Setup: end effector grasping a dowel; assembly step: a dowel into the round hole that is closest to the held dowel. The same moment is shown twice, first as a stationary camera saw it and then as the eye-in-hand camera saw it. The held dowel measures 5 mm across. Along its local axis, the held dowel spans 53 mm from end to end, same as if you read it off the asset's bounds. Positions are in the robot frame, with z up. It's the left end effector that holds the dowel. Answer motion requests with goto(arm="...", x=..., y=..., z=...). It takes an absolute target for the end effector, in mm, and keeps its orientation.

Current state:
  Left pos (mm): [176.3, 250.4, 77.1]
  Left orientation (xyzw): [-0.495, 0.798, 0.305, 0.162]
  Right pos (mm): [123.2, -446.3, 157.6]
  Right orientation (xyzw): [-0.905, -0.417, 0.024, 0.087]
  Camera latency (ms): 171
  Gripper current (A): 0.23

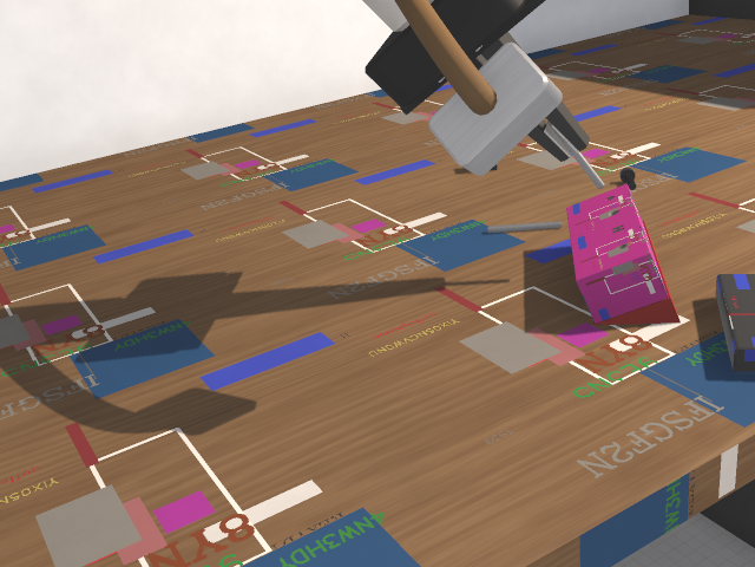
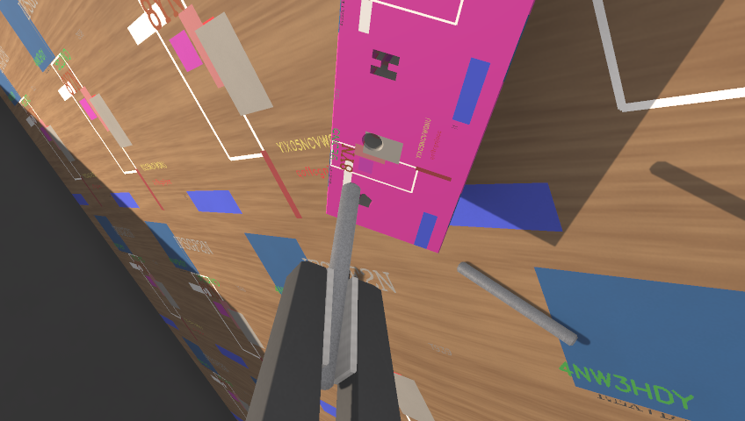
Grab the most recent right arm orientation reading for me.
[-0.905, -0.417, 0.024, 0.087]

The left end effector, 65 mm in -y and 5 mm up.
goto(arm="left", x=176.3, y=185.4, z=82.1)
